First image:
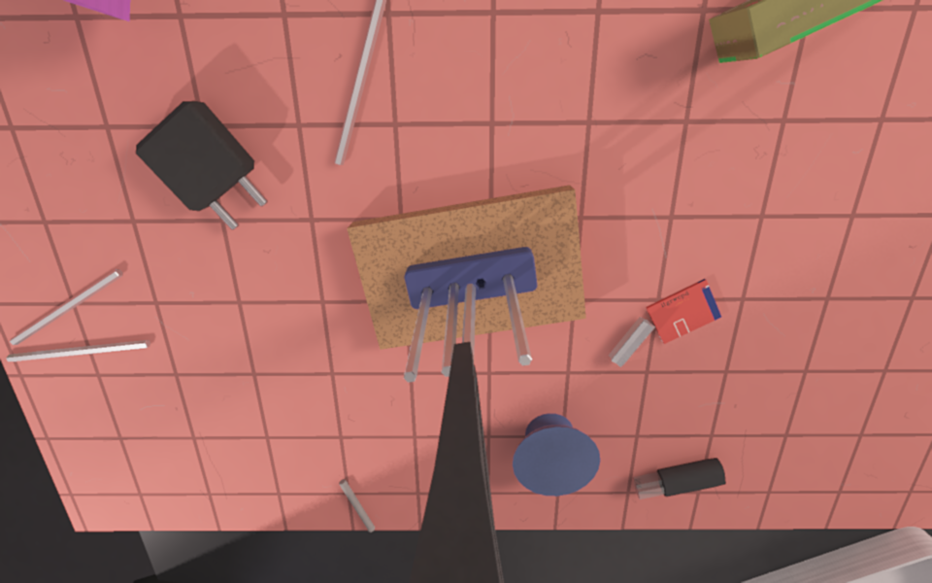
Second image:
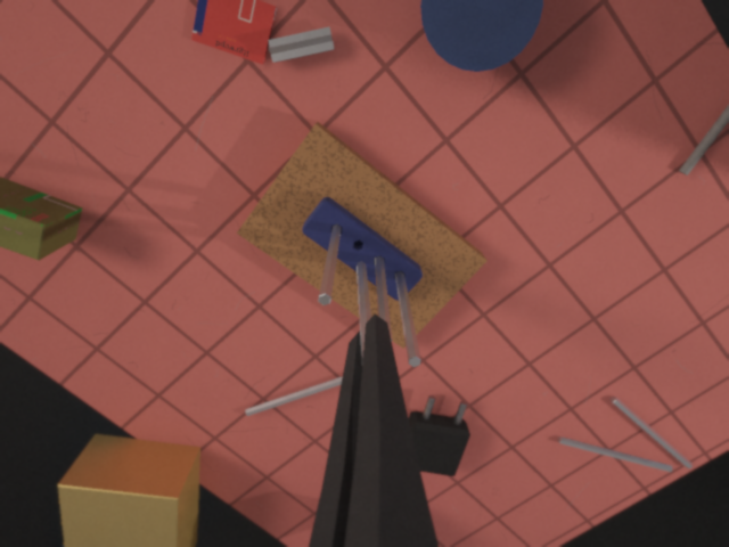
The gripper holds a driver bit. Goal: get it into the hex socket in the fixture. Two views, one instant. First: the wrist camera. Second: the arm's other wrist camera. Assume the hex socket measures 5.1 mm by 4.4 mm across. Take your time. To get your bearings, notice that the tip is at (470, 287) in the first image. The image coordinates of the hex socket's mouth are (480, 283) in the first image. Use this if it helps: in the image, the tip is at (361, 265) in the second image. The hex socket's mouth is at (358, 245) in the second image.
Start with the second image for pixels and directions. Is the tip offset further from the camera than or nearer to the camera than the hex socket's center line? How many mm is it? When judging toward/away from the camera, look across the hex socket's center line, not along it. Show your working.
The second image: tip at (361, 265), hex socket at (358, 245)
The first image: tip at (470, 287), hex socket at (480, 283)
Let g be the gap along the axis, d the offset away from the second image's camera, and s the offset to the right in the second image
s ≈ 1.5 mm
In the second image it looks 8.9 mm out along the axis: 0.34 g + 0.94 d - 0.01 s = 8.9
In the first image it looks 1.5 mm out along the axis: 0.37 g - 0.69 d + 0.63 s = 1.5
Solving: g = 11.5 mm, d = 5.3 mm
=> Further, 5.3 mm
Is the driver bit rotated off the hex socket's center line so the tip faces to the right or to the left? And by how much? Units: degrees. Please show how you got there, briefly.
Tip at (361, 265)
50 mm back along its center line: (365, 318)
If it were straight, that would be at (360, 319)
The difference has a component of 5.1 px to the right
At about 2.83 px/mm, that's 5.1 / 2.83 = 1.8 mm
Its back end leans asin(1.8 / 50) = 2° that way, so its tip points to the left
=> Left, 2 degrees
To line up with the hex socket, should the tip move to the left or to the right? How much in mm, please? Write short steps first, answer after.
Tip at (361, 265), hex socket at (358, 245)
Gap along the axis ≈ 11.5 mm
Pushed straight in, it lands at (361, 256)
Its miss has a component of 3.1 px to the right
Scale that way ≈ 2.12 px/mm
Offset = 3.1 / 2.12 = 1.5 mm
=> Left, 1.5 mm
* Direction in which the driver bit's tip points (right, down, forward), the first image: [0.03, -0.41, 0.91]
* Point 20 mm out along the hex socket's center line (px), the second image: (357, 261)
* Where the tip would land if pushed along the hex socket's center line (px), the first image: (470, 278)
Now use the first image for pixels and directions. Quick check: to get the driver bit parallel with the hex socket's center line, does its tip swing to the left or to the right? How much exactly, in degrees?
Left, 1 degree
